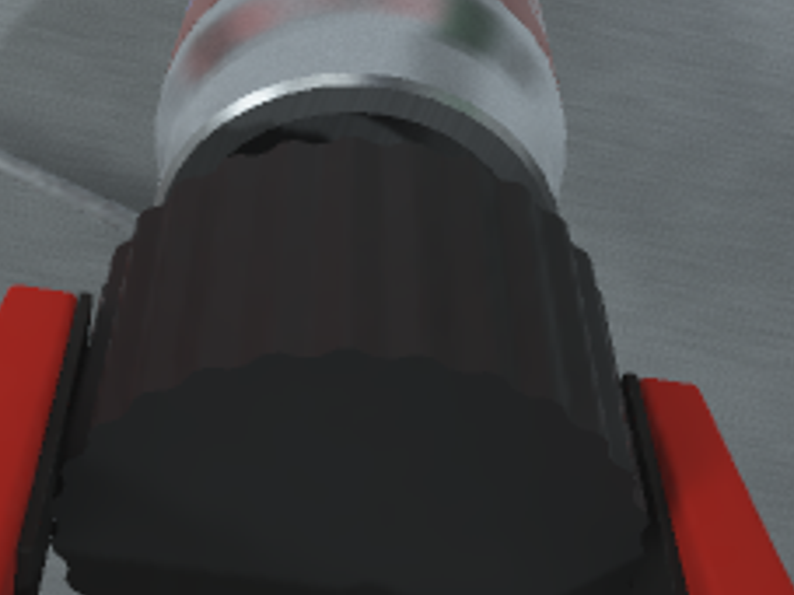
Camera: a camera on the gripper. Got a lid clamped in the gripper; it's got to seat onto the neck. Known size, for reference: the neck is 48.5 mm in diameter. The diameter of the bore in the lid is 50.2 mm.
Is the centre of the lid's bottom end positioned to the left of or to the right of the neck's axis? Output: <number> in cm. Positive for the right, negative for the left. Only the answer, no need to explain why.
0.00
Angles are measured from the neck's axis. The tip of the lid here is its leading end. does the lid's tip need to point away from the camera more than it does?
yes
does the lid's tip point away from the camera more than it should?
no
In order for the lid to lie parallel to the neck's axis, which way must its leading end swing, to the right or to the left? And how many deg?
Right, 1°
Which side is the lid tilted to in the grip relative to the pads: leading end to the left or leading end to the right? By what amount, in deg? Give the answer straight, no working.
Right, 1°
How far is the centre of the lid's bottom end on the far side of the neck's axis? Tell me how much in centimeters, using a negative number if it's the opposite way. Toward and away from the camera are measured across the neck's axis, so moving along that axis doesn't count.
0.02
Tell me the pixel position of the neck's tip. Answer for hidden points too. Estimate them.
(354, 257)
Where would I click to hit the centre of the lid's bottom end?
(350, 333)
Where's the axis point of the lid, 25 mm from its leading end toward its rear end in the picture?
(346, 534)
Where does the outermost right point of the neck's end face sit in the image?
(552, 267)
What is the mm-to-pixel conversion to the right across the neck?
8.5
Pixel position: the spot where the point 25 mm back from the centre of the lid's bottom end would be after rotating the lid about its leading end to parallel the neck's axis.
(342, 515)
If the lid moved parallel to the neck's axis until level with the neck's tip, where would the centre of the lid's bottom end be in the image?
(354, 258)
